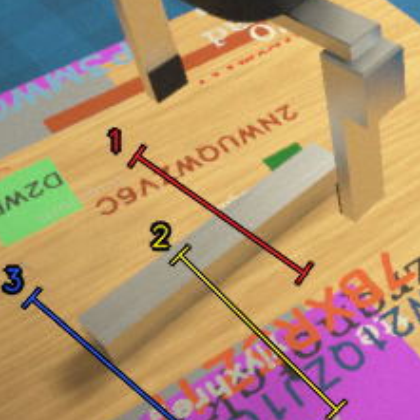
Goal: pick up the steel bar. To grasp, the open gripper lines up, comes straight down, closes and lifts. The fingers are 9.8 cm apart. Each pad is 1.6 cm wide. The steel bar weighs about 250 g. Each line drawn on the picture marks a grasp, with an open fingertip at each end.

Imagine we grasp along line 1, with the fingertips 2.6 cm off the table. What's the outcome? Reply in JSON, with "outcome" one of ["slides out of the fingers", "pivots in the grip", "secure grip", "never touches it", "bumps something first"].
{"outcome": "never touches it"}
